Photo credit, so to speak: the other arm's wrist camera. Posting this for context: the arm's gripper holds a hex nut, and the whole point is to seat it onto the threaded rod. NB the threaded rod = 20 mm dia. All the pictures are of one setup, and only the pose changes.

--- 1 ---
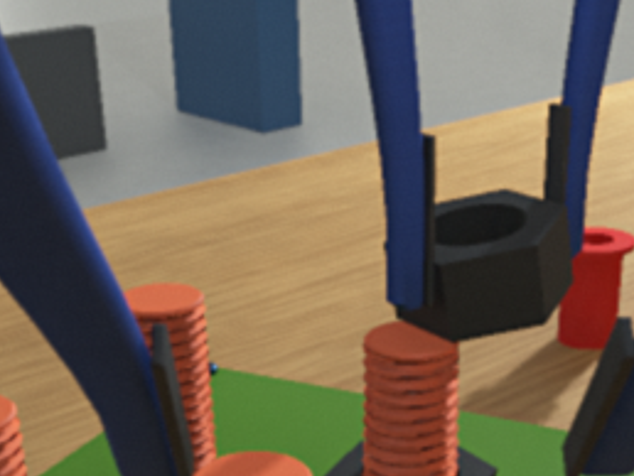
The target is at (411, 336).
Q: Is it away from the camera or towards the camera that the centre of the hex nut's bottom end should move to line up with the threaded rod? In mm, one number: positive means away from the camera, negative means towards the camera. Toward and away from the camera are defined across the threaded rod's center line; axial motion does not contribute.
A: -11.9

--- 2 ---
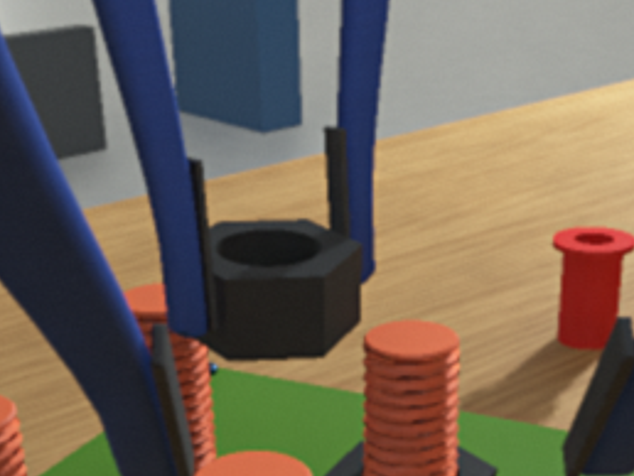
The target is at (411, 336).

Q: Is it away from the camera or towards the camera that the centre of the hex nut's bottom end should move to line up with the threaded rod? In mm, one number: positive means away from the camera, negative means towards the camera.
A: -4.1

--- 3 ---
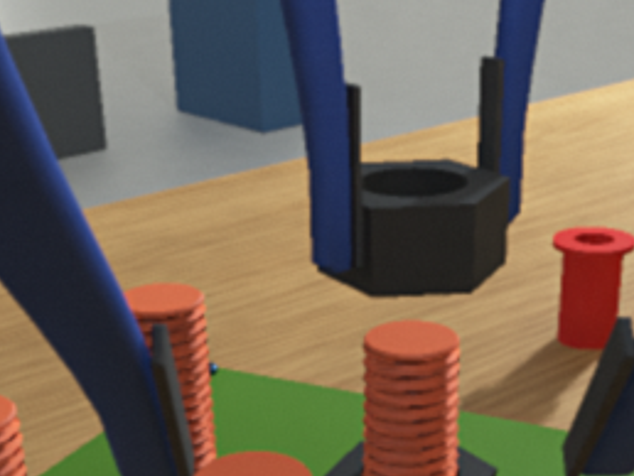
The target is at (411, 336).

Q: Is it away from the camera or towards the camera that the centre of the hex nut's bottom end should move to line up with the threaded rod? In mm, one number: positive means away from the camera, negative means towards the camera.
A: 0.0

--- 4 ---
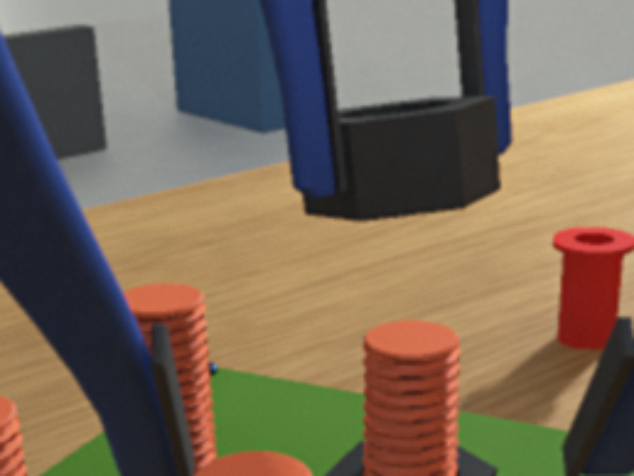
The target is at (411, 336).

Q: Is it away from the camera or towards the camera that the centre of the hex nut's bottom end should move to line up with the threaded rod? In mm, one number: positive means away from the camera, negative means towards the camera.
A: 3.4

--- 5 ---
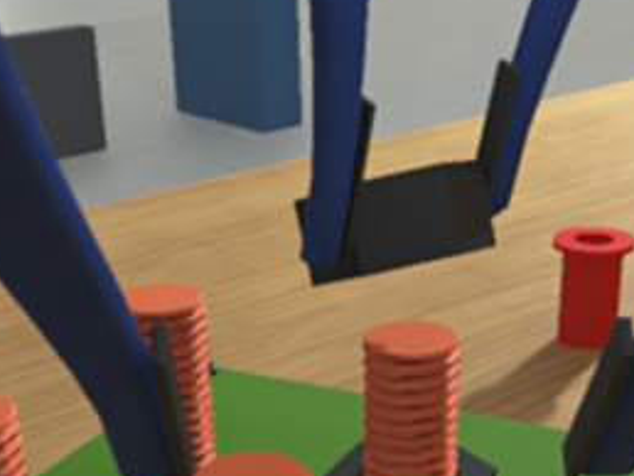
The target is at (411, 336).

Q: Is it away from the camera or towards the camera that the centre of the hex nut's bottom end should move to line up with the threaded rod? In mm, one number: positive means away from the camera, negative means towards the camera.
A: -1.5
